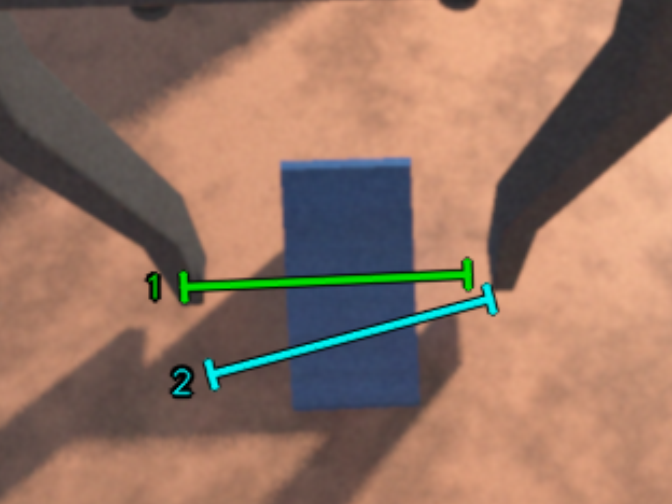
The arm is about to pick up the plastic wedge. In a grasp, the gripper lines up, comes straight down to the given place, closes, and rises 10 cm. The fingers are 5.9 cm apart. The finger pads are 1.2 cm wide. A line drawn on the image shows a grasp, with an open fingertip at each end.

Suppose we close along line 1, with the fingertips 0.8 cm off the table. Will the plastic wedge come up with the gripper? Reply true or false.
true
